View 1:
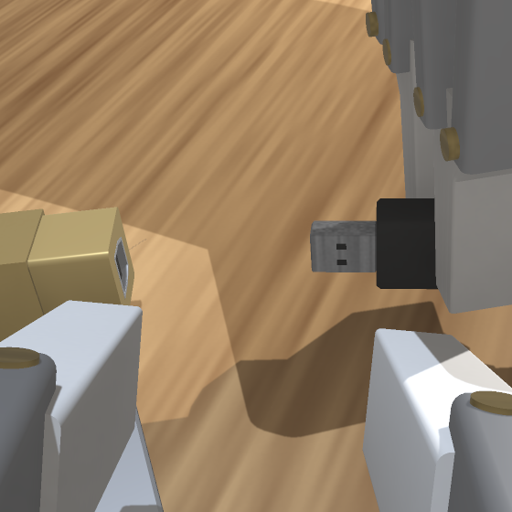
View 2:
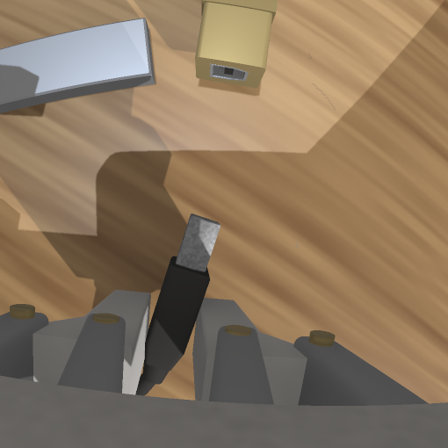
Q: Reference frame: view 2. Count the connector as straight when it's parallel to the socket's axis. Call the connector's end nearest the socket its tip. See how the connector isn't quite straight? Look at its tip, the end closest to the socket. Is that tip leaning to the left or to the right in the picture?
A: Right
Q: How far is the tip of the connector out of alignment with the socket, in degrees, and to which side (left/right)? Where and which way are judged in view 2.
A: 8.3 degrees, right
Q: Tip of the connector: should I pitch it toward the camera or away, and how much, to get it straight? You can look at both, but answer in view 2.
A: Away, 1.7°
